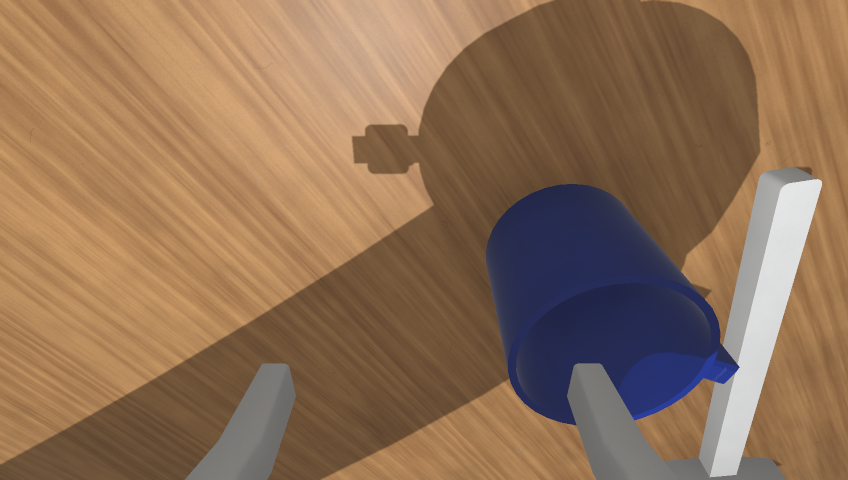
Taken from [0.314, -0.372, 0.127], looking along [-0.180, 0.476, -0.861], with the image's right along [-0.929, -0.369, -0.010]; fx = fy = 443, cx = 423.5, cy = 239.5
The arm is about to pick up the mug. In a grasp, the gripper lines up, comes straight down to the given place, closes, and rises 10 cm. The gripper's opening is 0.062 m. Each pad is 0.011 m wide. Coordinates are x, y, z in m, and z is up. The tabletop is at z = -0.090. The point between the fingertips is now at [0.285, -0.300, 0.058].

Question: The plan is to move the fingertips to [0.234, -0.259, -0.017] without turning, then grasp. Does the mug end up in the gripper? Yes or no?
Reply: Yes

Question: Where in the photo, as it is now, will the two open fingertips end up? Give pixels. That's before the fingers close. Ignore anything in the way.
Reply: [431, 338] and [574, 338]

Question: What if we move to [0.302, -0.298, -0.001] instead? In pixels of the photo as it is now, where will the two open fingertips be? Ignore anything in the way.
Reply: [286, 233] and [472, 232]

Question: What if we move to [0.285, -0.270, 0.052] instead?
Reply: [273, 436] and [503, 436]

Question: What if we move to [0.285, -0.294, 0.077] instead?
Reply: [260, 475] and [581, 476]

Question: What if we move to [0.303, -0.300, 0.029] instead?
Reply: [254, 279] and [481, 279]

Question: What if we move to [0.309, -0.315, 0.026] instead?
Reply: [247, 224] and [485, 223]

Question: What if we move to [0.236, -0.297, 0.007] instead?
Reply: [468, 309] and [647, 308]

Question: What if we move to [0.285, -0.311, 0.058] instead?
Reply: [303, 350] and [596, 349]
